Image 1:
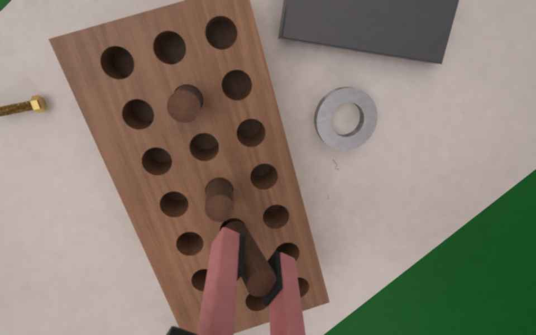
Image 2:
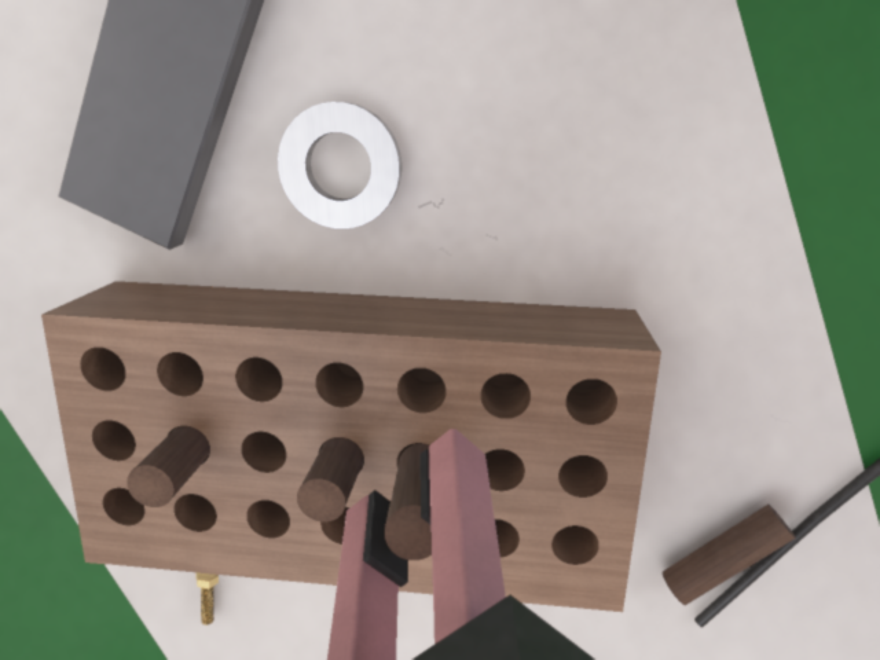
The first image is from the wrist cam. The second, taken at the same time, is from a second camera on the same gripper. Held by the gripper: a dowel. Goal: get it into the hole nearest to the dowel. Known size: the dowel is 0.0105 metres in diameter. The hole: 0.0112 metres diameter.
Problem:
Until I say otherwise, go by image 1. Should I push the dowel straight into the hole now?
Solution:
Not yet. Swing the dowel's tail end 11.6° left and 2.4° toward the camera, pivoting on its tip. Move the dowel 0.6 mm left. Then guide it straight in.
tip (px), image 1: [234, 232]
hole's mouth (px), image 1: [233, 230]
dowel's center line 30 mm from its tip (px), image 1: [257, 274]
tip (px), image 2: [421, 465]
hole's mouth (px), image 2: [420, 464]
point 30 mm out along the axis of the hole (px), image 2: [399, 545]
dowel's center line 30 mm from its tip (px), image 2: [415, 520]
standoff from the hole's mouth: 1.2 mm
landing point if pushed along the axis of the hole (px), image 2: [422, 462]
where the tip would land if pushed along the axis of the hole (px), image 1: [234, 230]
